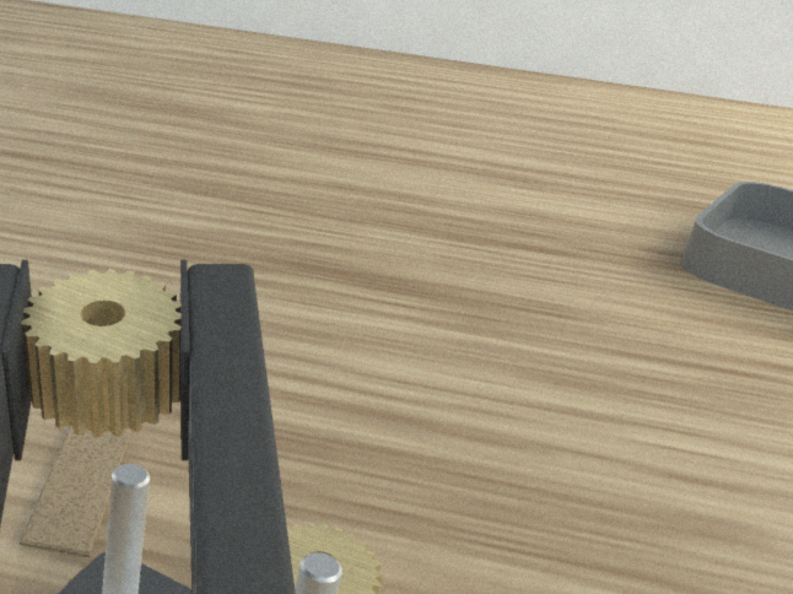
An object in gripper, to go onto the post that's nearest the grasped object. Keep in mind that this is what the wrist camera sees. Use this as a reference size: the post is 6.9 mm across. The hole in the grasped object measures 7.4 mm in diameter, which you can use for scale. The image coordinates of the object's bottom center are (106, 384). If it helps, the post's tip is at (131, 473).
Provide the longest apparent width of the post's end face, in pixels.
32
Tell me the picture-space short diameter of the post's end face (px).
20
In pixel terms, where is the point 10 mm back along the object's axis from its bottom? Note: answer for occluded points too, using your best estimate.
(104, 338)
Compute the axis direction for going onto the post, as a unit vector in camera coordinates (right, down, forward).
[-0.09, 0.88, 0.47]
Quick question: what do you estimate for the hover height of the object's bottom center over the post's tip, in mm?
18.6
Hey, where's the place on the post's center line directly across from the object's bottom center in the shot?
(138, 388)
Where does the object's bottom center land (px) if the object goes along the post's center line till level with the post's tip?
(99, 470)
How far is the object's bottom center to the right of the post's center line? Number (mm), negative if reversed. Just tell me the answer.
-5.7
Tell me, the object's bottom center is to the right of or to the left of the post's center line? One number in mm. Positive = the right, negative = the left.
-5.7
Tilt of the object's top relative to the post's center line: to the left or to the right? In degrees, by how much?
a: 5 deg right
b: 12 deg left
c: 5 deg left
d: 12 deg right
c
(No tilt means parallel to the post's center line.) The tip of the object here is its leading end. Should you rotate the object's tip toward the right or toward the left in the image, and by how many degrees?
Toward the left, 5°
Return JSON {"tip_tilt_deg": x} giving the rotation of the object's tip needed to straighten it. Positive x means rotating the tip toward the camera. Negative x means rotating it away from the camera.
{"tip_tilt_deg": 7}
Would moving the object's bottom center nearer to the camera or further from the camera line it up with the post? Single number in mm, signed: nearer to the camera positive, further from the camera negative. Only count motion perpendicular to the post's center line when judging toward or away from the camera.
0.3
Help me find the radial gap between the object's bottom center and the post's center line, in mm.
5.7
